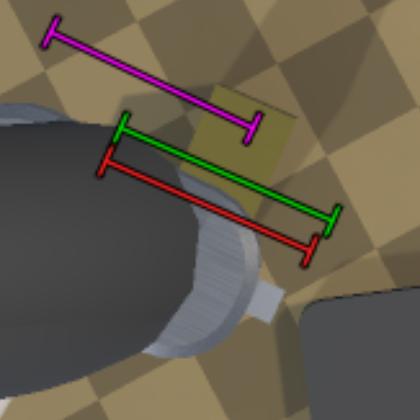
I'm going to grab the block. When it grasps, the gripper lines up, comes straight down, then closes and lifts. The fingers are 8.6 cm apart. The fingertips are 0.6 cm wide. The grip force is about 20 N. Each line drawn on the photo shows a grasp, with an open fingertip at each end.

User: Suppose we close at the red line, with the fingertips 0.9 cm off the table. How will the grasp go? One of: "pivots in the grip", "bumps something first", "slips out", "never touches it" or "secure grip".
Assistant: secure grip
